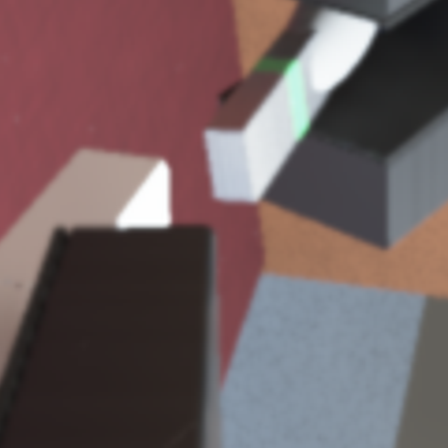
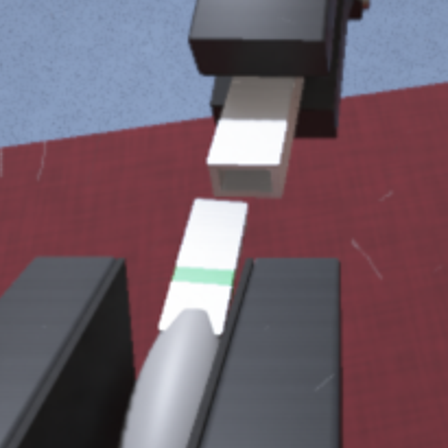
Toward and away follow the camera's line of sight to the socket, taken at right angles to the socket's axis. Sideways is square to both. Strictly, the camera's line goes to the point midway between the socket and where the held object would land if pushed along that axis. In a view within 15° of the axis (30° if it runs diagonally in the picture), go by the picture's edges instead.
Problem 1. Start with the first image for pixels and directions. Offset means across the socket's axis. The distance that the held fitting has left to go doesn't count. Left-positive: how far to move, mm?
5 mm

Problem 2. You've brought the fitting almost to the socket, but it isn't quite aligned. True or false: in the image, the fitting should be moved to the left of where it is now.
True

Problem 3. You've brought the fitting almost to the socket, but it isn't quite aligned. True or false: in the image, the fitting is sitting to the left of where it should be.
False

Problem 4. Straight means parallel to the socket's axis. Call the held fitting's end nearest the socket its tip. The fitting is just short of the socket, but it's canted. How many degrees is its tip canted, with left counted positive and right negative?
+2°

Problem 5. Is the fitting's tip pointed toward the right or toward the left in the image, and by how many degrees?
Toward the left, 2°

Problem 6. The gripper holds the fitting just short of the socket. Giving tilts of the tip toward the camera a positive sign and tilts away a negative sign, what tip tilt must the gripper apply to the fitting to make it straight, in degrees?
+3°

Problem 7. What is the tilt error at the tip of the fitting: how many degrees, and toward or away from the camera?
3° away from the camera

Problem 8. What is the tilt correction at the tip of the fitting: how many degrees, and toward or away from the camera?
3° toward the camera
